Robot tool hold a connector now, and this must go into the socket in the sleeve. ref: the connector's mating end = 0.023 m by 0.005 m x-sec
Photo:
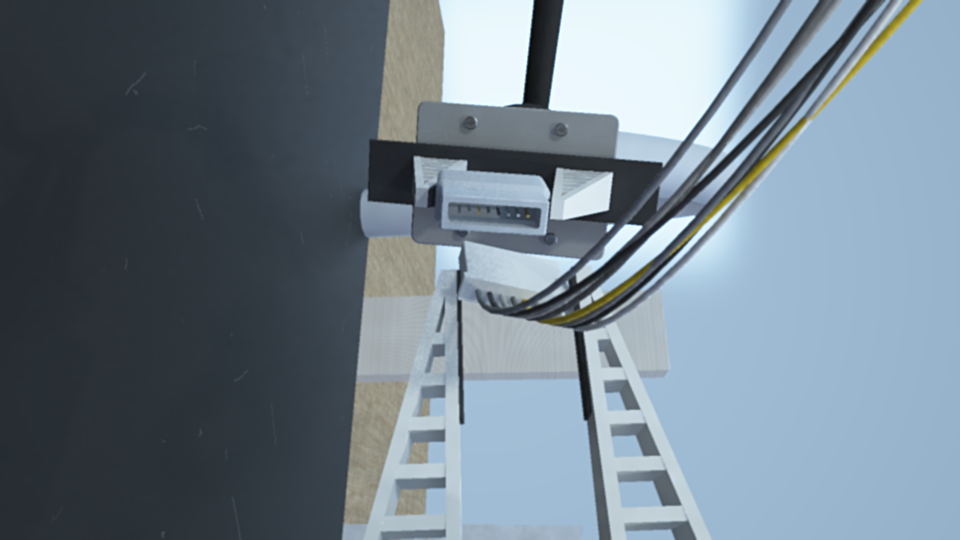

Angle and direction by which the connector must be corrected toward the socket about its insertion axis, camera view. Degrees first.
11° counterclockwise
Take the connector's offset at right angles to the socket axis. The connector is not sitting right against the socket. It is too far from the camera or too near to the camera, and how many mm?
Too far from the camera, by 6 mm.
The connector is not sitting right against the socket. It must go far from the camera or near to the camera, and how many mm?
Near to the camera, by 6 mm.
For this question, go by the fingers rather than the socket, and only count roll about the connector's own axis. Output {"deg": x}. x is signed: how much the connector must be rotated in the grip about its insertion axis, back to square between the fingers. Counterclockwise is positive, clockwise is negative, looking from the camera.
{"deg": 16}
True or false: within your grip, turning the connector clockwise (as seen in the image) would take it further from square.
True
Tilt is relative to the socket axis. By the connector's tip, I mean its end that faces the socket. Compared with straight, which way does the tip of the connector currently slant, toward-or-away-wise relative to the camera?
Toward the camera
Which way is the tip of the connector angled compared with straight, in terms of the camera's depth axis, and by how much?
Toward the camera, 6°
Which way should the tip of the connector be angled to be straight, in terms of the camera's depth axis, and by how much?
Away from the camera, 6°
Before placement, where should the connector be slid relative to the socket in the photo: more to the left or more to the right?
It should be slid more to the left.
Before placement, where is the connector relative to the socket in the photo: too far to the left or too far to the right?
It's too far to the right.
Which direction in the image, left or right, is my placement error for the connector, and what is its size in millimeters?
Right, 1 mm
